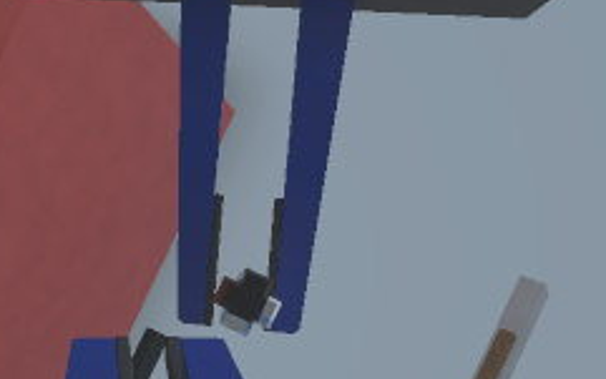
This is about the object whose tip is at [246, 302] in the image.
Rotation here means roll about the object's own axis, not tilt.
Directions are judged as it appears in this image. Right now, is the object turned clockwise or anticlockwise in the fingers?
clockwise
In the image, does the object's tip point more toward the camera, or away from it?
toward
